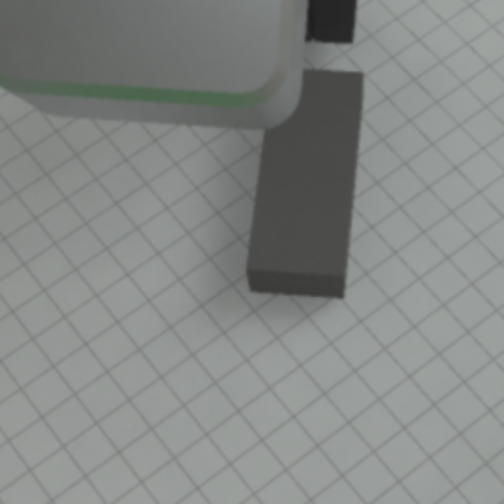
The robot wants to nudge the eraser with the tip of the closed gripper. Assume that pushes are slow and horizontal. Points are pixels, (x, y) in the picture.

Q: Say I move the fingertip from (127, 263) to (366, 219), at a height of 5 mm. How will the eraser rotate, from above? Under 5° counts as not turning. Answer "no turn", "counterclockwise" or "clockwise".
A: counterclockwise
